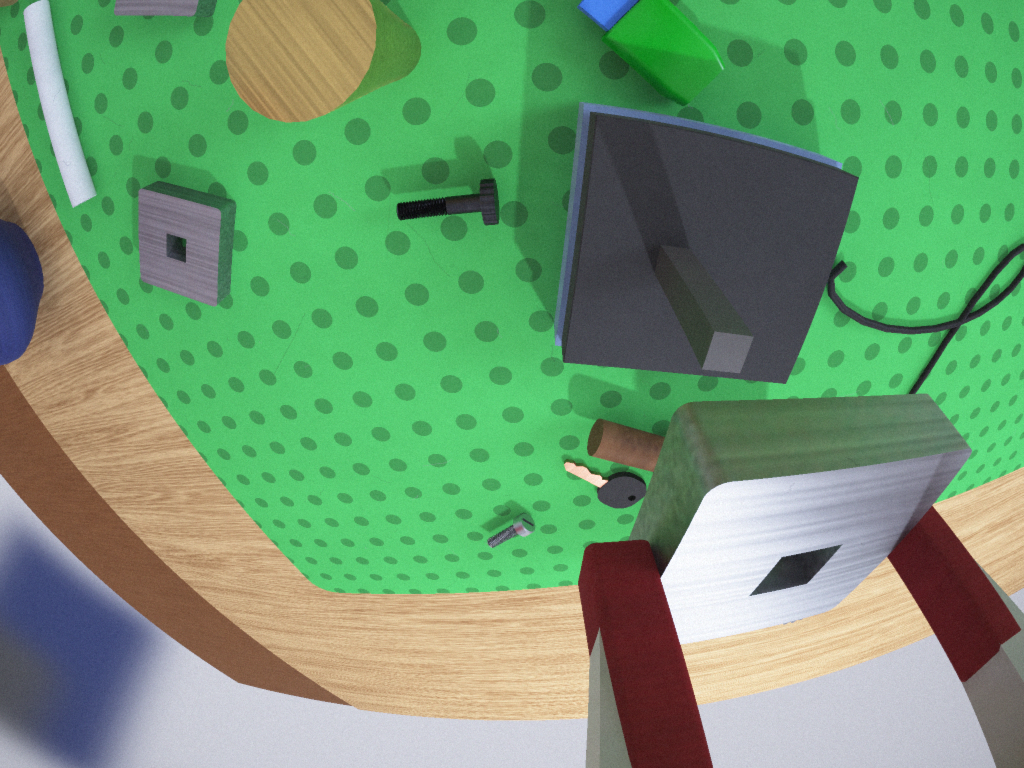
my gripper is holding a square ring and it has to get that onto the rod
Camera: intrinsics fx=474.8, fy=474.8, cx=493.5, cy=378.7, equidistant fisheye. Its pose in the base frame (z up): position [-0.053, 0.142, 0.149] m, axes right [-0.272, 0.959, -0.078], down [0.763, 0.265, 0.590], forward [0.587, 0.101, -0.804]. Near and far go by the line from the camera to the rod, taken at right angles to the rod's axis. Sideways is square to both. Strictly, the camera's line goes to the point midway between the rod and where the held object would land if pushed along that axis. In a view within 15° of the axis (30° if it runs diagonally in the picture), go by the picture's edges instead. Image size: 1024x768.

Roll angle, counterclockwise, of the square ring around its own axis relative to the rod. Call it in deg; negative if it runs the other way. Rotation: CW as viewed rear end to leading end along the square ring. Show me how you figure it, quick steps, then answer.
Across its leading end, its midline runs from (634, 521) to (867, 492)
Matched to the rod, that would run from (636, 516) to (864, 496)
So it's rolled about 3° counterclockwise
So: 3

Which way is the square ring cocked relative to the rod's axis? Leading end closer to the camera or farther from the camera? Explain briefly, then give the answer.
Leading end at (768, 507)
10 mm back along its center line: (793, 567)
If it were straight, that would be at (789, 566)
The difference has a component of 2.6 px farther from the camera
At about 3.1 px/mm, that's 2.6 / 3.1 = 0.8 mm
Its rear end leans asin(0.8 / 10) = 5° that way, so its leading end points closer to the camera
So: Closer

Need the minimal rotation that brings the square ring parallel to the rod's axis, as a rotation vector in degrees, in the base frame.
[5, -1, 0]

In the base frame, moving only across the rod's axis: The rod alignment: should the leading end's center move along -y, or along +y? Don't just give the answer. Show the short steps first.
Move right ≈ 4.8 mm, along [-0.81, 0.58, 0.00]
Move farther from the camera ≈ 0.9 mm, along [0.58, 0.81, 0.00]
y: 4.8 × 0.58 + 0.9 × 0.81 = 3.5 mm
So: +y

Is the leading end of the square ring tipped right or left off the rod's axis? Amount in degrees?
Left, 3 degrees

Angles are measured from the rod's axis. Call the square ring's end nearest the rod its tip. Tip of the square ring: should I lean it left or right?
Right.

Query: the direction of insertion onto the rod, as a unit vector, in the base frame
[0.00, 0.00, -1.00]

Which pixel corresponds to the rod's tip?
(727, 353)

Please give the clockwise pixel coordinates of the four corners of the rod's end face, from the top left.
(714, 331), (753, 336), (739, 373), (701, 369)

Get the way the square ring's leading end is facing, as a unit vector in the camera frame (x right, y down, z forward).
[-0.01, -0.62, 0.78]

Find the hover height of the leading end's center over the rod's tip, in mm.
36.6 mm

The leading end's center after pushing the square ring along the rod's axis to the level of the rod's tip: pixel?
(705, 361)

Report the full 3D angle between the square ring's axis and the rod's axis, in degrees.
5 degrees
